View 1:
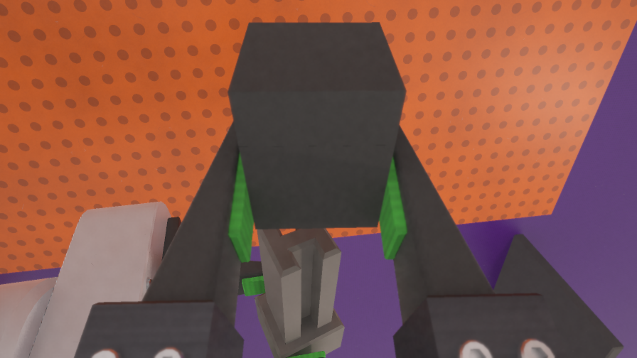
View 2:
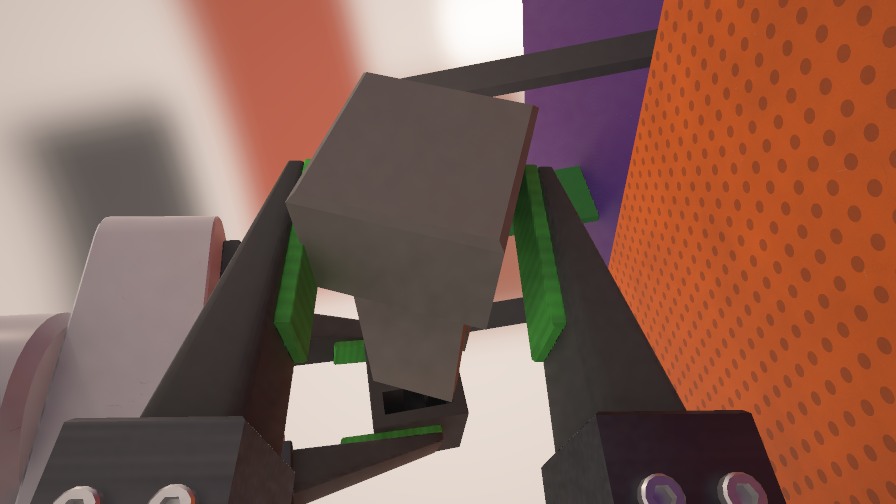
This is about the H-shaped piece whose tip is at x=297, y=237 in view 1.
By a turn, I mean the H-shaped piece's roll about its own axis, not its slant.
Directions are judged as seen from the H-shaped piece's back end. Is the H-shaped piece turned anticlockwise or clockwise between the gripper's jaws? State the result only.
clockwise
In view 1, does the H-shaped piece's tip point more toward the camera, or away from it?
toward
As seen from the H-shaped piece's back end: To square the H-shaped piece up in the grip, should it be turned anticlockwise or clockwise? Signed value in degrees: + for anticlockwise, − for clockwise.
+16.4
